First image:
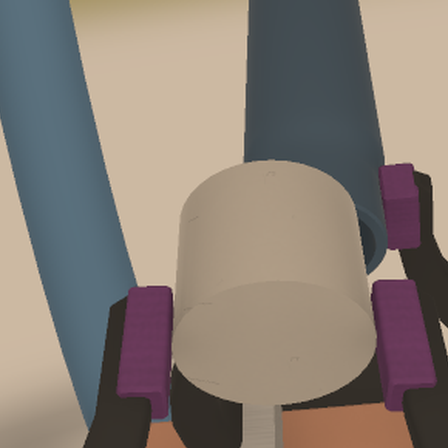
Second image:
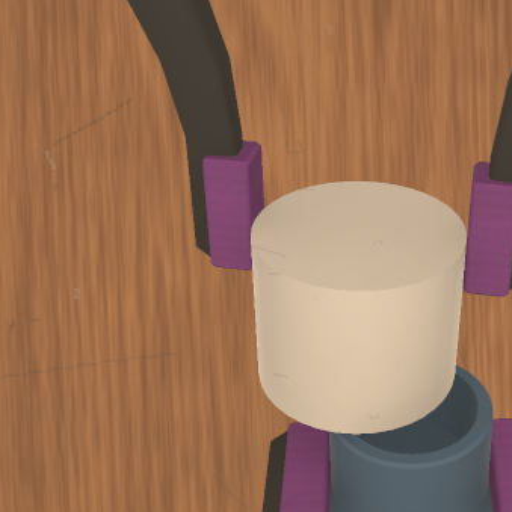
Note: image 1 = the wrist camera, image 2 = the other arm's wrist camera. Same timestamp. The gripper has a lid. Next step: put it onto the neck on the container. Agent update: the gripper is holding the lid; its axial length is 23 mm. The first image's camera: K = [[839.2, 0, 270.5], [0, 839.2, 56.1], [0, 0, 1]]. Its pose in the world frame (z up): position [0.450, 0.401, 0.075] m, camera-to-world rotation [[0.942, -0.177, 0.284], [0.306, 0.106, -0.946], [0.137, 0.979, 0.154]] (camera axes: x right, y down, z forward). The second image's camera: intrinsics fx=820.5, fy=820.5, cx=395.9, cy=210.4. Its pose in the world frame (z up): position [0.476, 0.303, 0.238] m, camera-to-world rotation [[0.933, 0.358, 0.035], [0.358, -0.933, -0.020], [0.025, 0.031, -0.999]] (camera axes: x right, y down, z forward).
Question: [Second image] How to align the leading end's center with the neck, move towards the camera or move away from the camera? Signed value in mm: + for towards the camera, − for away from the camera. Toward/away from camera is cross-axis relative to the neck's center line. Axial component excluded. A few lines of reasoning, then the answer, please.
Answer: The second image: leading end at (357, 365), neck at (410, 404)
The first image: leading end at (268, 223), neck at (319, 248)
Let g be the gap along the axis, d the offset away from the second image's camera, and s the offset to the right in the second image
s ≈ -7.3 mm
In the second image it looks 5.3 mm out along the axis: 0.74 g + 0.67 d + 0.03 s = 5.3
In the first image it looks -4.2 mm out along the axis: 0.75 g - 0.65 d - 0.04 s = -4.2
Solving: g = 0.6 mm, d = 7.6 mm
So: 7.6

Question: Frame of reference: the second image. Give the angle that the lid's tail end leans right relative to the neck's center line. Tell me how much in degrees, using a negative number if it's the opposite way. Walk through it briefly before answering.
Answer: Leading end at (357, 365)
20 mm back along its center line: (359, 246)
If it were straight, that would be at (354, 245)
The difference has a component of 5.3 px right
At about 7.58 px/mm, that's 5.3 / 7.58 = 0.7 mm
Its tail end leans asin(0.7 / 20) = 2° that way, so its leading end points left
So: 2

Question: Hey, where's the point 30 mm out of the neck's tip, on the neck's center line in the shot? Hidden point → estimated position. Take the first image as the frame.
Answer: (330, 420)

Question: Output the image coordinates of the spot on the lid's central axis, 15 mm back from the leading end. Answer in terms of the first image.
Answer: (272, 302)

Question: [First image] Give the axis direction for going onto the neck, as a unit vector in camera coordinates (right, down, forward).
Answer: [0.00, -0.59, 0.81]

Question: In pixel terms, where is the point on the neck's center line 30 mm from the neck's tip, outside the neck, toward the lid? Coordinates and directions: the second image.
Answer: (412, 210)

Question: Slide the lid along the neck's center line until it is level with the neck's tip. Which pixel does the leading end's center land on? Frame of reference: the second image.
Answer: (357, 368)

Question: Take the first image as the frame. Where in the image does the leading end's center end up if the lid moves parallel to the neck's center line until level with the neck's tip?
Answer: (268, 220)

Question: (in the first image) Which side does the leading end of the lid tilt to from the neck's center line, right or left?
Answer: Left

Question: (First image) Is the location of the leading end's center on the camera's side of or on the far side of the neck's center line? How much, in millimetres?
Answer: 6.8 mm to the camera's side

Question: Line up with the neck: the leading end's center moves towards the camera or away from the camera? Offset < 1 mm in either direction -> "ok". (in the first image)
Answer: Away
